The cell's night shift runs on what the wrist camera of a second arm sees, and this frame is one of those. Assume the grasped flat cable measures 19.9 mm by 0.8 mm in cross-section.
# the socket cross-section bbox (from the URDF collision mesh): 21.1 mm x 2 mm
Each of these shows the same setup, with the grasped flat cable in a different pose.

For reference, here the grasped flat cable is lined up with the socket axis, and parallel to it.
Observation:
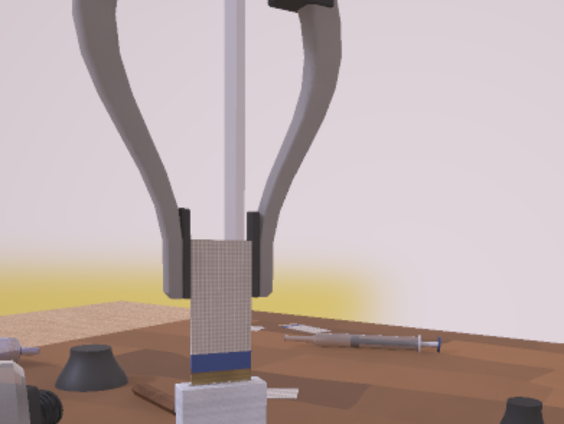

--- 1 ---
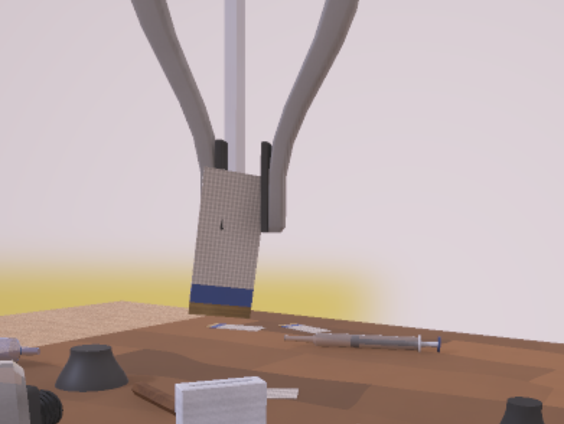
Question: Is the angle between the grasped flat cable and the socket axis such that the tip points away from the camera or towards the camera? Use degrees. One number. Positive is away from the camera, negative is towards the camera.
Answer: 4
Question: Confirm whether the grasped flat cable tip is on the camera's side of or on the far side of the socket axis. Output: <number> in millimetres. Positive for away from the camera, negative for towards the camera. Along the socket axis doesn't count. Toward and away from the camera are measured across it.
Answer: 1.9
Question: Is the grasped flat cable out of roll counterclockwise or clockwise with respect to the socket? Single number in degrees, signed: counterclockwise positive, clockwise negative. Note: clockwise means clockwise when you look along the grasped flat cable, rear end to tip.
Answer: -7
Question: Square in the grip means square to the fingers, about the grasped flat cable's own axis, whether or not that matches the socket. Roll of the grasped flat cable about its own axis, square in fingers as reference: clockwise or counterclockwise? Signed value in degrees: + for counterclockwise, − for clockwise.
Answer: 24
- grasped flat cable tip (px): [219, 316]
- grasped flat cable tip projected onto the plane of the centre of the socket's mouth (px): [219, 381]

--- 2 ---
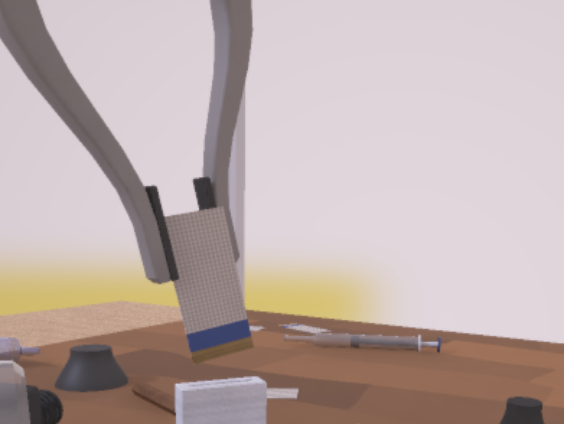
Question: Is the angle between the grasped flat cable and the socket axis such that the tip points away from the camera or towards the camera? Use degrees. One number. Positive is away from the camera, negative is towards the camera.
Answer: 4
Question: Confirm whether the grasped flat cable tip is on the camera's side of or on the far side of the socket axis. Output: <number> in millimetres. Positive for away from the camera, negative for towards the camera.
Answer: -2.4
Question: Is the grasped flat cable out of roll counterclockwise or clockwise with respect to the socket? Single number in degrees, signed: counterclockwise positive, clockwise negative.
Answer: -3
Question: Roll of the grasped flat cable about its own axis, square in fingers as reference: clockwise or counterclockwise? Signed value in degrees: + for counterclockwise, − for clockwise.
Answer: -18
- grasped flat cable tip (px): [224, 355]
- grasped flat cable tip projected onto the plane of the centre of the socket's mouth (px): [224, 384]

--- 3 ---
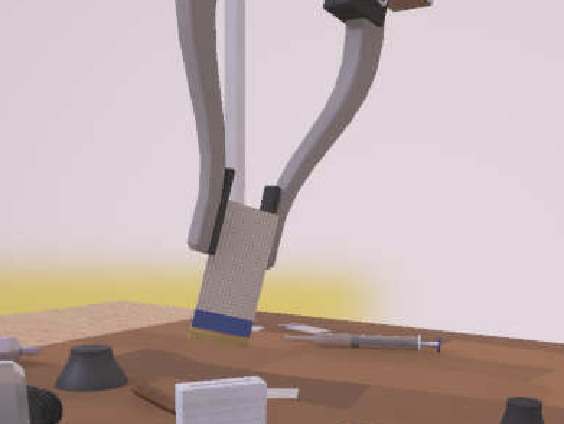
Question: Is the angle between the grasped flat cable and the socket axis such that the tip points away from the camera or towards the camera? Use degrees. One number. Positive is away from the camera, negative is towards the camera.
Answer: -4
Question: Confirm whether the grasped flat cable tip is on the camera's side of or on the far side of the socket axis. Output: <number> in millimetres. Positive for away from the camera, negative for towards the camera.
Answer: 3.3
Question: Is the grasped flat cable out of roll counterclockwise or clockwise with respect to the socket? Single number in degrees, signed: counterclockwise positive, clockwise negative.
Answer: -1
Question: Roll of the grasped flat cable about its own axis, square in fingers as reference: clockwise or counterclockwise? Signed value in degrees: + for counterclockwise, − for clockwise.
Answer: -15
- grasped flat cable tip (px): [218, 344]
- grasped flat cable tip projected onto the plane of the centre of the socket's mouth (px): [218, 380]
